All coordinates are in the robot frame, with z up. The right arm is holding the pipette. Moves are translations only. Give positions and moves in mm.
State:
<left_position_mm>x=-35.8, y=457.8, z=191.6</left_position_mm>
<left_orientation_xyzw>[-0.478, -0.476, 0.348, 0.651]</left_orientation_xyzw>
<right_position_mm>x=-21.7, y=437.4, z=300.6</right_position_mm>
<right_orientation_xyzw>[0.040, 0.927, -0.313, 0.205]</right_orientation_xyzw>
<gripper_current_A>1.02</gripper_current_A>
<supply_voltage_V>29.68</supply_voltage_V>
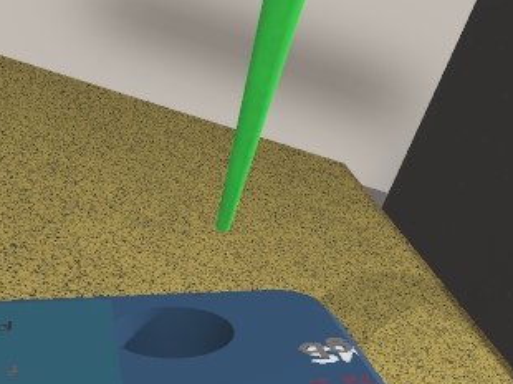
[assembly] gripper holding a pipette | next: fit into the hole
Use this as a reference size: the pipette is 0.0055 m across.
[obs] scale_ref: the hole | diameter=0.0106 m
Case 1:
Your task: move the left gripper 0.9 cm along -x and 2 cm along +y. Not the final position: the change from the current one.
x=-9.0, y=20.0, z=0.0
